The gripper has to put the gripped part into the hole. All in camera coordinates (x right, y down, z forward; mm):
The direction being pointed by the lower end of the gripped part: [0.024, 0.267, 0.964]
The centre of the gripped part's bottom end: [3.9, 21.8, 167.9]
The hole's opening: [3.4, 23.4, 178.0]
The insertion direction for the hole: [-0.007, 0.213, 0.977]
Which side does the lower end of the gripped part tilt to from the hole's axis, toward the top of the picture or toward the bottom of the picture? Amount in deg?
down, 3.2°
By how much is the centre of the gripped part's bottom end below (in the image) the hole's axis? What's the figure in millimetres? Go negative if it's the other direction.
0.6
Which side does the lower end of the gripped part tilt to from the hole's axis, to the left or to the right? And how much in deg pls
right, 1.8°
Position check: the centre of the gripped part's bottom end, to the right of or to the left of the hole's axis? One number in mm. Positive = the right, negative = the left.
0.4
